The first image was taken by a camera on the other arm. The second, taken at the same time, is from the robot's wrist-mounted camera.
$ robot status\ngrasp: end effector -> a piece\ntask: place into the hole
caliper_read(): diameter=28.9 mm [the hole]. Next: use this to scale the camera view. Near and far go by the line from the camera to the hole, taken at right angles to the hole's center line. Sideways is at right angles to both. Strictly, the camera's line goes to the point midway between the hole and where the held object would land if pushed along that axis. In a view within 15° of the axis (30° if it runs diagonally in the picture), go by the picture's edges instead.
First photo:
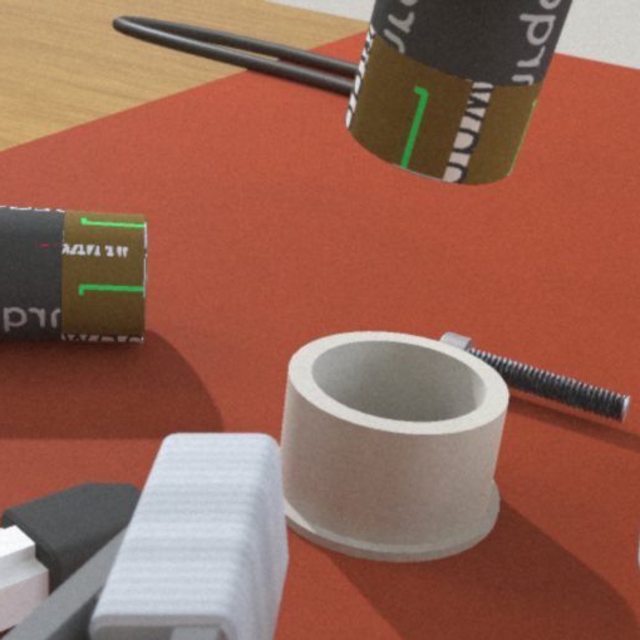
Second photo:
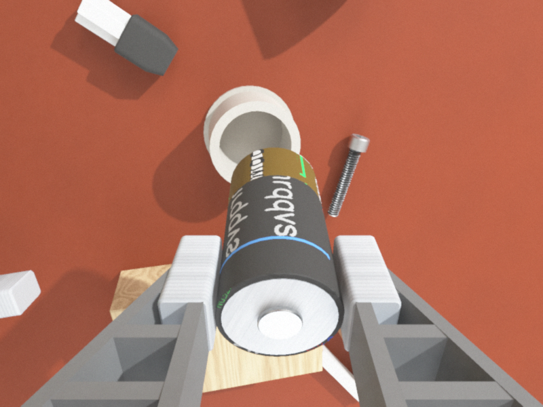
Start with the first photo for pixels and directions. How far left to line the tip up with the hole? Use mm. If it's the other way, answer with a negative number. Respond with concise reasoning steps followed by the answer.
Tip at (429, 142), hole at (399, 378)
Gap along the axis ≈ 39.5 mm
Pushed straight in, it lands at (394, 377)
Its miss has a component of 5.7 px left
Scale that way ≈ 6.12 px/mm
Offset = 5.7 / 6.12 = 0.9 mm
Answer: -0.9

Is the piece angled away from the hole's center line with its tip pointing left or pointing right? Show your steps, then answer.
Tip at (429, 142)
20 mm back along its center line: (468, 14)
If it were straight, that would be at (450, 5)
The difference has a component of 20.0 px right
At about 7.11 px/mm, that's 20.0 / 7.11 = 2.8 mm
Its back end leans asin(2.8 / 20) = 8° that way, so its tip points left
Answer: left

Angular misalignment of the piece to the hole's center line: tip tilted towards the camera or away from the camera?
away

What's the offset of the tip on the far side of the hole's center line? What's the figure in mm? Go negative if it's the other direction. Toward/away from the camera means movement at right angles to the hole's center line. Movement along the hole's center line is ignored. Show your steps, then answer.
The first photo: tip at (429, 142), hole at (399, 378)
The second photo: tip at (273, 185), hole at (256, 147)
Let g be the gap along the axis, d the offset away from the first photo's camera, and s the offset to the right in the first photo
s ≈ -0.9 mm
In the first photo it looks 35.5 mm out along the axis: 0.9 g + 0.44 d = 35.5
In the second photo it looks 0.4 mm across the axis (right is positive): 0.96 d - 0.28 s = 0.4
Solving: g = 39.4 mm, d = 0.2 mm
Answer: 0.2

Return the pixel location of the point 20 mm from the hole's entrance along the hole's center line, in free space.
(417, 264)

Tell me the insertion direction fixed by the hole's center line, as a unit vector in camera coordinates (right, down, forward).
[-0.15, 0.90, 0.40]

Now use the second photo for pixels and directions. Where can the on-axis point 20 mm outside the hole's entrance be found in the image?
(263, 165)

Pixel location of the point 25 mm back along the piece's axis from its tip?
(276, 238)

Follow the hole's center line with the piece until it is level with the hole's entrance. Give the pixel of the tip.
(256, 145)
